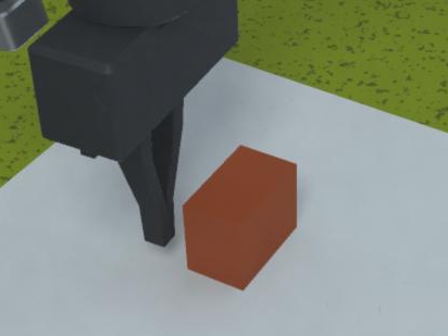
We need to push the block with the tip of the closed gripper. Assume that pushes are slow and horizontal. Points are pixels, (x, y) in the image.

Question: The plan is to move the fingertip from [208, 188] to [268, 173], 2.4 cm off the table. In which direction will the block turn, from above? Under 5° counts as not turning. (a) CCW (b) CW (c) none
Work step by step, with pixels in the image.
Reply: In the image, it goes mostly right.
The center of mass is at [241, 216].
The push's line passes above the center of mass.
Pushing right, above the center of mass, turns it clockwise.
Answer: b
